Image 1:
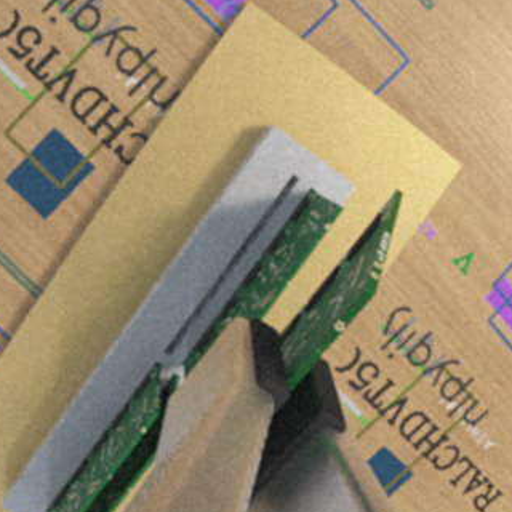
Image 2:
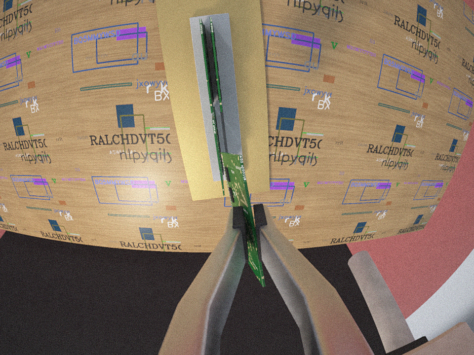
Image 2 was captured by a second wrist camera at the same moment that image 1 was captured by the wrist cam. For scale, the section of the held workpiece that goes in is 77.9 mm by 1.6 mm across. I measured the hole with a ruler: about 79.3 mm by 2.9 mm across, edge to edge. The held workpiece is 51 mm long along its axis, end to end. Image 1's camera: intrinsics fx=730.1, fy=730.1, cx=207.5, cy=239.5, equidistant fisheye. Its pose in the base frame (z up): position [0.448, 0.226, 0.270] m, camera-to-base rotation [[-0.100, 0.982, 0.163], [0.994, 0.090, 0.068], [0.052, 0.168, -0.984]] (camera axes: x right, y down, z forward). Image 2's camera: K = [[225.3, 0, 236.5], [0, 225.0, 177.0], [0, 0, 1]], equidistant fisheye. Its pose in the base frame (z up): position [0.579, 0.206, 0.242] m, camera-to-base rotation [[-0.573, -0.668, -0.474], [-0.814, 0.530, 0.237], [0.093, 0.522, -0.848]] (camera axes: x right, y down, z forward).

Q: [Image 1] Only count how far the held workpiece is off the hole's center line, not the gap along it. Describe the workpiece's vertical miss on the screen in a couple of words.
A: Too far up
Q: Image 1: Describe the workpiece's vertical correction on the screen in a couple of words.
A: Move it down
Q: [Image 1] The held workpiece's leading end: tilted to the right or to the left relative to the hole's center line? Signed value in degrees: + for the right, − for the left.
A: 22
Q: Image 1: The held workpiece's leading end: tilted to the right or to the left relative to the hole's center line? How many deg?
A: right, 22 degrees
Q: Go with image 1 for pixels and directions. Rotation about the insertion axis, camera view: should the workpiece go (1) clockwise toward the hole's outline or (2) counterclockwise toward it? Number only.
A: 1
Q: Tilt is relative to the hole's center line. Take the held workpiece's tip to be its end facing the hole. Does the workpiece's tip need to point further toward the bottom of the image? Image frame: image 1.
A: Yes
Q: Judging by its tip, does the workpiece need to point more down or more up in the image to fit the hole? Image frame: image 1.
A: down
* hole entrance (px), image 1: [230, 267]
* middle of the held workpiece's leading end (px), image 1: [294, 321]
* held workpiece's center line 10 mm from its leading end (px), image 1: [284, 342]
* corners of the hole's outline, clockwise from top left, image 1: [292, 175], [299, 180], [170, 355], [163, 351]
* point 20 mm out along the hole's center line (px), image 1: [235, 279]
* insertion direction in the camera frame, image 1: [-0.05, -0.17, 0.98]
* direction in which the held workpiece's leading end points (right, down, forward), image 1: [0.32, -0.34, 0.88]
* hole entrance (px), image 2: [225, 141]
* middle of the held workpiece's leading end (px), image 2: [232, 204]
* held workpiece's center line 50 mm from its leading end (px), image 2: [253, 229]
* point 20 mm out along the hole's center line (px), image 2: [226, 148]
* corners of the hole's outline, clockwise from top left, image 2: [219, 106], [222, 105], [230, 172], [227, 172]
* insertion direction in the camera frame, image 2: [-0.09, -0.52, 0.85]
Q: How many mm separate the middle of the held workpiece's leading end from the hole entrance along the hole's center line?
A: Unclear at this size: probably 90 to 117 mm. A closer look would help.
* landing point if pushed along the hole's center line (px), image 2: [225, 149]
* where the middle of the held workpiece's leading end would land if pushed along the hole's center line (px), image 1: [248, 245]
